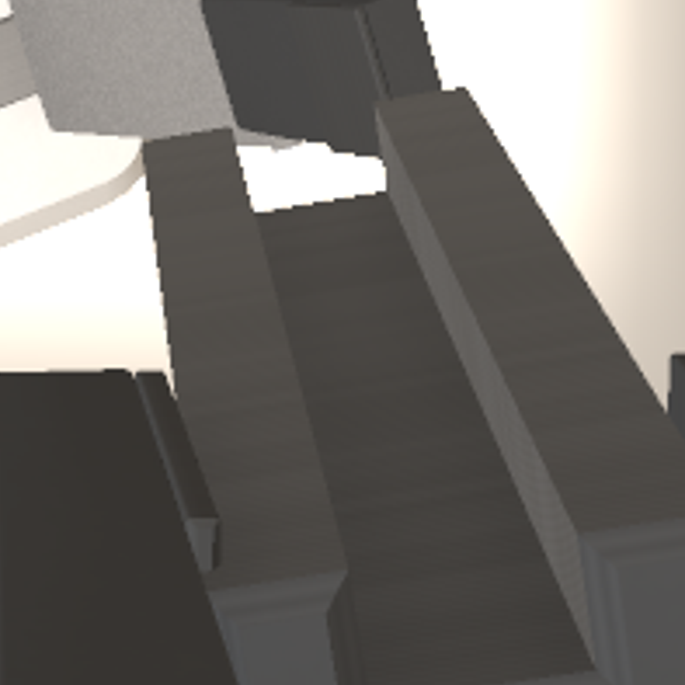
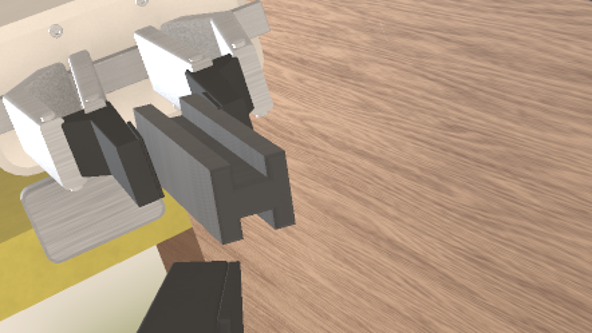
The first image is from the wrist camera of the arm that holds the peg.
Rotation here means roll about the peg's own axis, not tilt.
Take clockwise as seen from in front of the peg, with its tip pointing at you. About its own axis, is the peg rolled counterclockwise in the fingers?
No
